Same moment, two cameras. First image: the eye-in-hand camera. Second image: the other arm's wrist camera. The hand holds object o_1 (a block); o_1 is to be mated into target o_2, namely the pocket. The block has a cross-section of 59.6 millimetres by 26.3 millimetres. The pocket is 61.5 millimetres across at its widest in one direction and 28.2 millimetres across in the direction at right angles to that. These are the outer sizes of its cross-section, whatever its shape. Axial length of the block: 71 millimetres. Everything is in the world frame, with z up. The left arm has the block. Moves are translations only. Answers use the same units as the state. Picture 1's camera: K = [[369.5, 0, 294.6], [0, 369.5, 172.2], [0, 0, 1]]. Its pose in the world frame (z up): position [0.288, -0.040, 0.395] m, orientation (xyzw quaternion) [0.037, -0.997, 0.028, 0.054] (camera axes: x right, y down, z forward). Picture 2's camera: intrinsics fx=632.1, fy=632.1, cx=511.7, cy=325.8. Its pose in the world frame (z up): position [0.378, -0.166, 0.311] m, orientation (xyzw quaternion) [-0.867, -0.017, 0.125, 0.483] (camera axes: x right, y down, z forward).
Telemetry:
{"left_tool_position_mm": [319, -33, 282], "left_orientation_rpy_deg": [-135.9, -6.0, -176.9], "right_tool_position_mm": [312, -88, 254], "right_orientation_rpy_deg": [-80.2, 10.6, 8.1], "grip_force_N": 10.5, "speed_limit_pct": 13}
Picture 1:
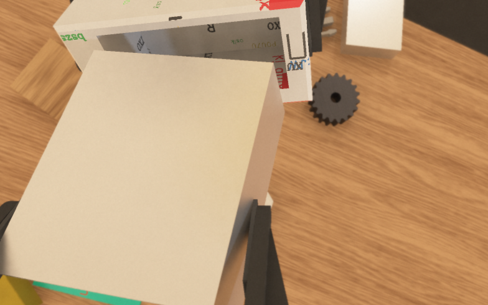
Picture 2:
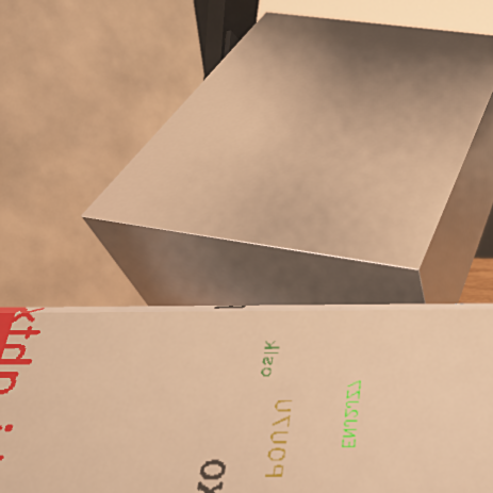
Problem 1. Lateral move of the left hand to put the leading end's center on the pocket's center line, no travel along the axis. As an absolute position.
[319, -34, 283]

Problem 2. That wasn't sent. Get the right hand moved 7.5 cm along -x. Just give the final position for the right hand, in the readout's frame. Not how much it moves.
[237, -88, 254]
